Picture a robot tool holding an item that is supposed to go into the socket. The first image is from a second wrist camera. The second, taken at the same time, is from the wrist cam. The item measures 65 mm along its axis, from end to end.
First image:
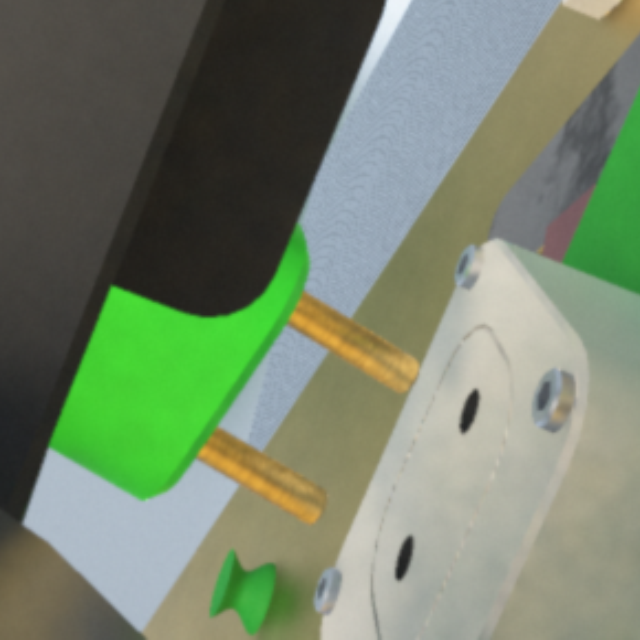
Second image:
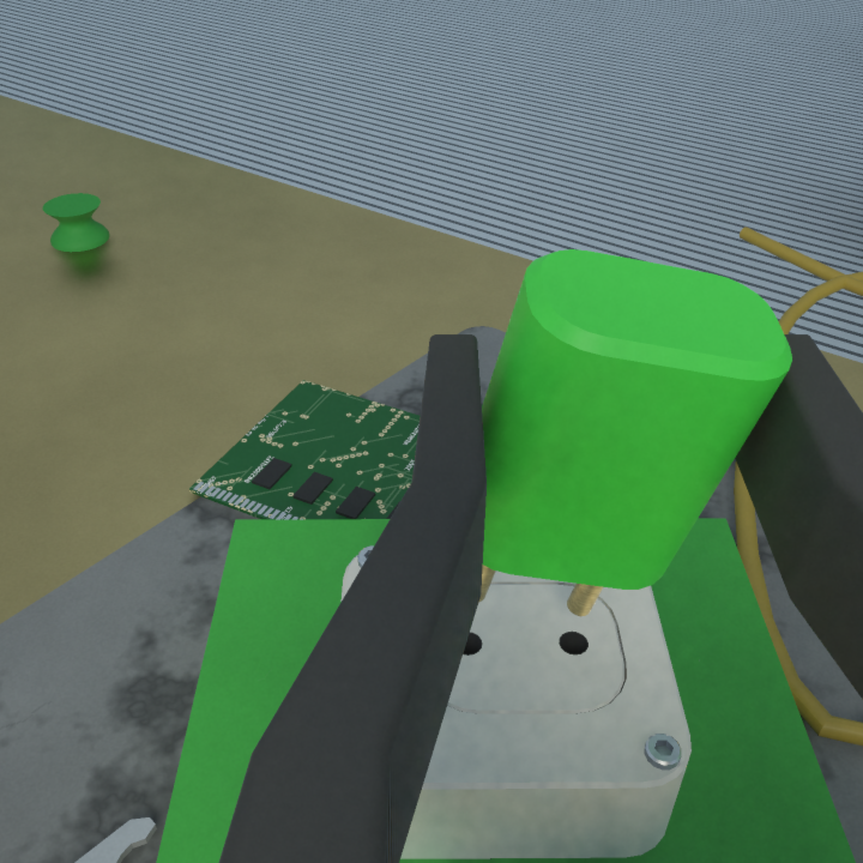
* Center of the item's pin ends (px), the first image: [365, 444]
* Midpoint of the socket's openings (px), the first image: [436, 485]
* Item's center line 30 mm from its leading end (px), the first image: [146, 313]
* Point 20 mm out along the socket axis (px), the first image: [274, 420]
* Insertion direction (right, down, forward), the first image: [0.93, 0.37, 0.01]
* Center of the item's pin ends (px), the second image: [525, 600]
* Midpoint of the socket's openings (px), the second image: [520, 643]
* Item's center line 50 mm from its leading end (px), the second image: [623, 388]
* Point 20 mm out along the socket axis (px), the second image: [528, 565]
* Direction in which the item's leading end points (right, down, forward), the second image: [-0.20, 0.71, 0.67]
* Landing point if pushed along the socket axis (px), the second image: [522, 633]
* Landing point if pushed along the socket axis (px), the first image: [435, 472]
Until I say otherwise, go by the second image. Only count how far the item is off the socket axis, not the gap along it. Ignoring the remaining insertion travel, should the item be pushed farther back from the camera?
No.
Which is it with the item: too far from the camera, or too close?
Too far from the camera, 2.3 mm.
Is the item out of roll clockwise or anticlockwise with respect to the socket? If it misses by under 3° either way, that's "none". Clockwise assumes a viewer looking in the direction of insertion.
none
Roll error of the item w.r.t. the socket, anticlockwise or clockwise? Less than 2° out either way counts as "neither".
neither
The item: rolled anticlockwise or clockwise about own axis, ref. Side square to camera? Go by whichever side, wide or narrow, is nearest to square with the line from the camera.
Anticlockwise
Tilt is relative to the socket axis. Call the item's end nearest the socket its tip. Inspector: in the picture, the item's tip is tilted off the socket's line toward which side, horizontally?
Left
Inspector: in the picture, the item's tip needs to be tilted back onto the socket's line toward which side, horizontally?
Right
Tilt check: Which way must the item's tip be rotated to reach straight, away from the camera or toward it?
The tip must be rotated 3° toward the camera.
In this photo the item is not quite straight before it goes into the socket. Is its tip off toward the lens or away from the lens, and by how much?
Away from the lens, 3°
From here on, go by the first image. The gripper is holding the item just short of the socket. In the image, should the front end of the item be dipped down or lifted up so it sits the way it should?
up
